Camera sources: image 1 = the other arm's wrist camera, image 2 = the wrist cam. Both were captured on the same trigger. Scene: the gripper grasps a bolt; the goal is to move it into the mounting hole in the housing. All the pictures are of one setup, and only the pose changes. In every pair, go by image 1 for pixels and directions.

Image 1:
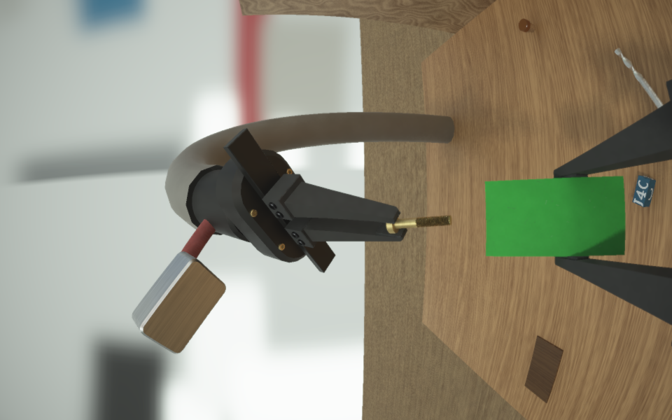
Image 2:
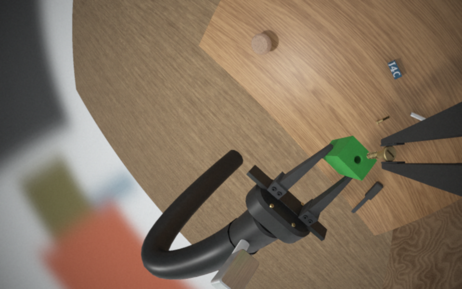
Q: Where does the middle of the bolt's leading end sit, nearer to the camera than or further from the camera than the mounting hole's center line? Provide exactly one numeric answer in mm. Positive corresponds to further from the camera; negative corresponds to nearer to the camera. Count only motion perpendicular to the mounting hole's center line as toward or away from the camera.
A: +3.6
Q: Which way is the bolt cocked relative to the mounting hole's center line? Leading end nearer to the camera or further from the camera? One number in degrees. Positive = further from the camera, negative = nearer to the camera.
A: -1

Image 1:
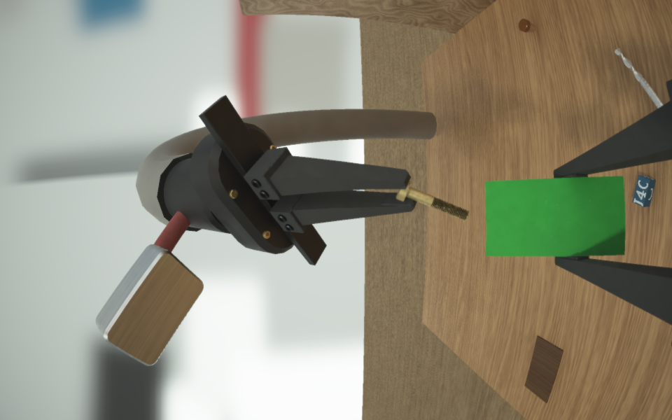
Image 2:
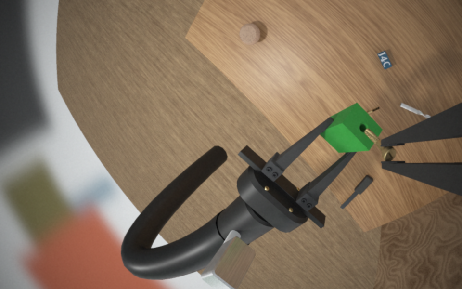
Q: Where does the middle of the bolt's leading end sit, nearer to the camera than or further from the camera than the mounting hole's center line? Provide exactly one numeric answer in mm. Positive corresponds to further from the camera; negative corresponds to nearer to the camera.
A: -4.4
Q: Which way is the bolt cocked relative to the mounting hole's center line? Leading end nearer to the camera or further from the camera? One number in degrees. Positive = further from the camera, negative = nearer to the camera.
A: +25

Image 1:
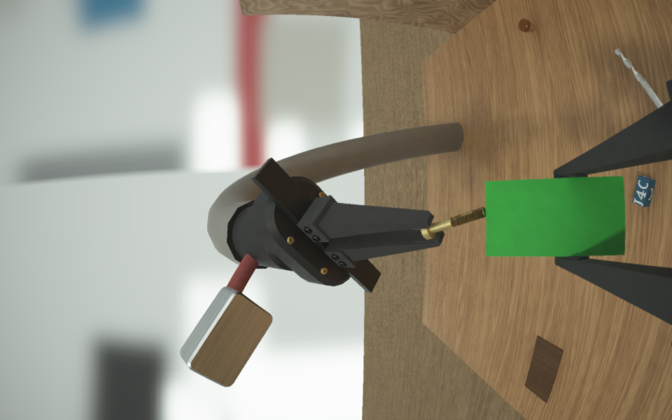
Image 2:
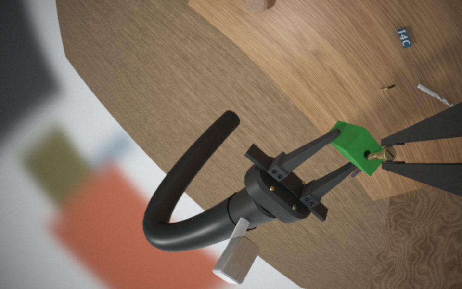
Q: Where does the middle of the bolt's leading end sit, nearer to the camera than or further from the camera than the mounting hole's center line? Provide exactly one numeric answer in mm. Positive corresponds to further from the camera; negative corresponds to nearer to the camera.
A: -0.2
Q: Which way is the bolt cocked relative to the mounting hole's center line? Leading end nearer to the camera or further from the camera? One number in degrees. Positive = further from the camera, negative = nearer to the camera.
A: -11
